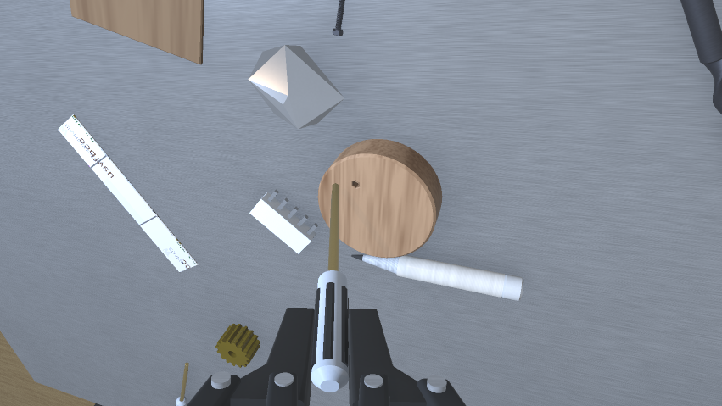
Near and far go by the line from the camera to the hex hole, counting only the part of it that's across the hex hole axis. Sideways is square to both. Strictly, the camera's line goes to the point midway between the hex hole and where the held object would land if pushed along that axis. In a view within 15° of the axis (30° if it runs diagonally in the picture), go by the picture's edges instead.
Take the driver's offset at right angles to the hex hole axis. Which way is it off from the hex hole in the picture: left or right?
Left
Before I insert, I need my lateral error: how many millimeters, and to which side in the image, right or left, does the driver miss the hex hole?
8.3 mm, left
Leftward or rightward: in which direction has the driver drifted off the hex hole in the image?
Leftward
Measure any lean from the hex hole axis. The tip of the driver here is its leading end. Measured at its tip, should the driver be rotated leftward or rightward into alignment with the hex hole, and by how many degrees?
Rightward, 16°
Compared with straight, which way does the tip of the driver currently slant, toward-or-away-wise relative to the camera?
Away from the camera
